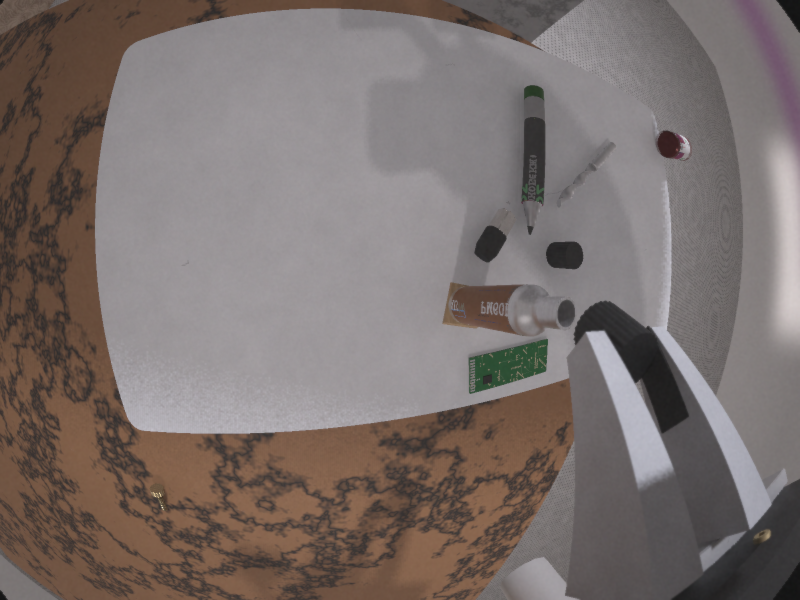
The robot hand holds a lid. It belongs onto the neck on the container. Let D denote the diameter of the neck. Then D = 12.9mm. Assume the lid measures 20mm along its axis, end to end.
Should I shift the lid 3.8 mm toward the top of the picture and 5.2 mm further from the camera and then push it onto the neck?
Not yet. Swing the lid's rear end 24° toward the top of the picture and 11° further from the camera, pivoting on its leading end. Then make that move, and guide it straight on.
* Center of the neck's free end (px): (566, 313)
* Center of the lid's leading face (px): (597, 327)
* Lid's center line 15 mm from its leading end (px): (623, 352)
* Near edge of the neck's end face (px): (555, 312)
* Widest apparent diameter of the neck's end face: 34 px
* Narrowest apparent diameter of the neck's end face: 22 px
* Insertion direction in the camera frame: [-0.24, -0.02, 0.97]
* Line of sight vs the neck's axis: 47°
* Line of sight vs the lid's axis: 48°
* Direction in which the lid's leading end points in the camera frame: [0.00, -0.39, 0.92]
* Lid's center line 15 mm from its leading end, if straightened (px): (634, 332)
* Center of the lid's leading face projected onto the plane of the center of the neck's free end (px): (556, 322)
